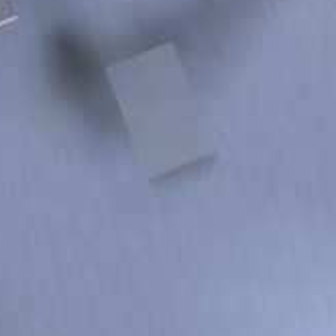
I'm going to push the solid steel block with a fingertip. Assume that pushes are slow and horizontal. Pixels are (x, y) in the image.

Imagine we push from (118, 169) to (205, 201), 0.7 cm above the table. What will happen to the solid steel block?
It slides, and turns counterclockwise by about 25° (seen from above).
